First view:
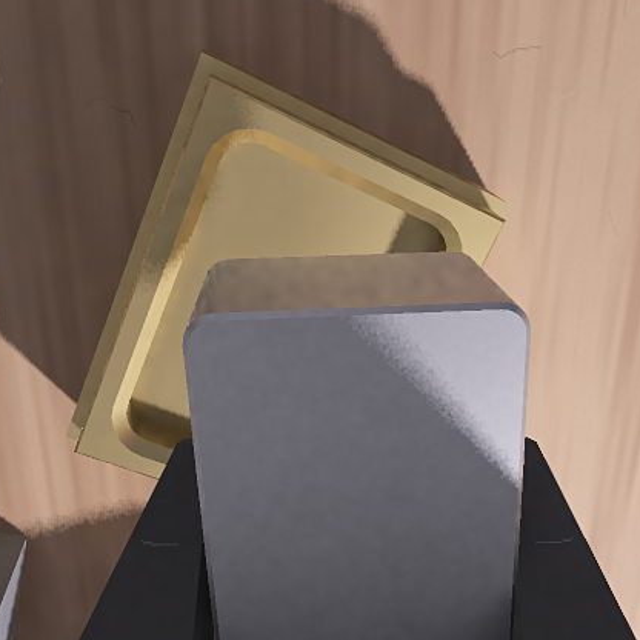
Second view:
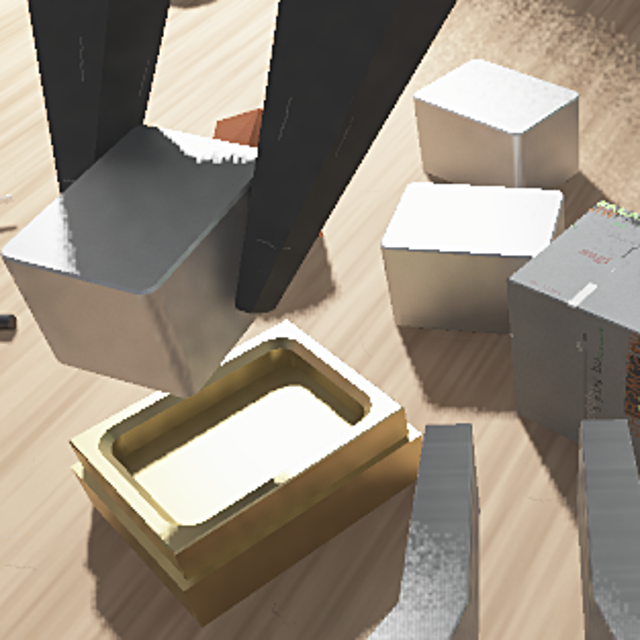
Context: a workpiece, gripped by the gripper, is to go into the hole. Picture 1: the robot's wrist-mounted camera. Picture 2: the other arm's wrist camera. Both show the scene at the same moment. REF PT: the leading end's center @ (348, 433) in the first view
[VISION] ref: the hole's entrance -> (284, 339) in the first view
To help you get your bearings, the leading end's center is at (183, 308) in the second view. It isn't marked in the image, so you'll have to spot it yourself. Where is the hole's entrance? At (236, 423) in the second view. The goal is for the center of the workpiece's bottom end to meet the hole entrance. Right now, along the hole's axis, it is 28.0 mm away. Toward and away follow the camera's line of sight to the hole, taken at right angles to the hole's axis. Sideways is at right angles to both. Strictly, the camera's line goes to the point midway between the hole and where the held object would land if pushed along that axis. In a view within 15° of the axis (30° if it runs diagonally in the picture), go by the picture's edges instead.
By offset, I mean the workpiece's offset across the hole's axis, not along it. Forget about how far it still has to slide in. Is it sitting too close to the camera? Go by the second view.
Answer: No
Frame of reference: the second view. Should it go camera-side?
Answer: Yes.
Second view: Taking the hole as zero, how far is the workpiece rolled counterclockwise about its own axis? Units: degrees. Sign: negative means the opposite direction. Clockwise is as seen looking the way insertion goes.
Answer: 26
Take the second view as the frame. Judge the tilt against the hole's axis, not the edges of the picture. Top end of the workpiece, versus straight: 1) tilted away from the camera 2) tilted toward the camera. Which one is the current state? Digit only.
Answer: 2
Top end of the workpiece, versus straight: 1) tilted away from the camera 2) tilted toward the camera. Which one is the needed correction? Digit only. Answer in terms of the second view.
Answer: 1
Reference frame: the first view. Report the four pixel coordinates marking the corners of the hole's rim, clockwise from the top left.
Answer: (231, 131), (460, 239), (327, 507), (116, 435)
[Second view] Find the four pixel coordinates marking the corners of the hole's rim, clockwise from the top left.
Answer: (99, 439), (281, 337), (371, 407), (183, 526)
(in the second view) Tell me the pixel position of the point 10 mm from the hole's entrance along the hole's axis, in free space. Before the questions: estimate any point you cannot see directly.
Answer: (224, 390)
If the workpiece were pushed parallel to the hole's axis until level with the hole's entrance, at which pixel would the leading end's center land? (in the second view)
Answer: (221, 406)
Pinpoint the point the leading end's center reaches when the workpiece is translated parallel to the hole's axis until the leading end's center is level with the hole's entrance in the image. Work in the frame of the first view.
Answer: (326, 359)
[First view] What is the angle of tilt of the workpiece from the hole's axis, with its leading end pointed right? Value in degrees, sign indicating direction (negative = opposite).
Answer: 3
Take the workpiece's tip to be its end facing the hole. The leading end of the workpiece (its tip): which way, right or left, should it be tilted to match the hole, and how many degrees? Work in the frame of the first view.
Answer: Left, 3°
